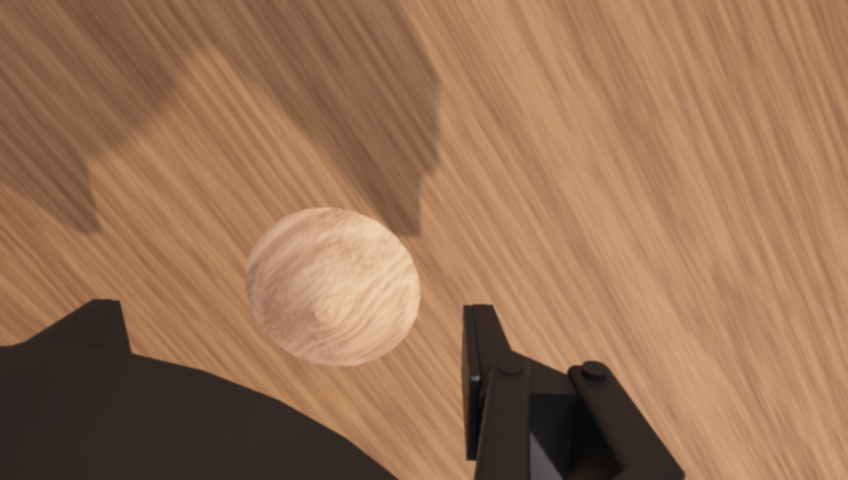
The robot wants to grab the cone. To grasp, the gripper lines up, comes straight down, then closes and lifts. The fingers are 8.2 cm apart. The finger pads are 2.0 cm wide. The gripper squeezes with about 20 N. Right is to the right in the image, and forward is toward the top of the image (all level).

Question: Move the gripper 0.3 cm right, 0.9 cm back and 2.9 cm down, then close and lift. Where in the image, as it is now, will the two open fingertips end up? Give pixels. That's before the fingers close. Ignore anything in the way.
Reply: [198, 312] and [467, 316]

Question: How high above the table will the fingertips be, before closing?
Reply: 0.6 cm

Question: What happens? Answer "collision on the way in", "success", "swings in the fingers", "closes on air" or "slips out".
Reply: slips out
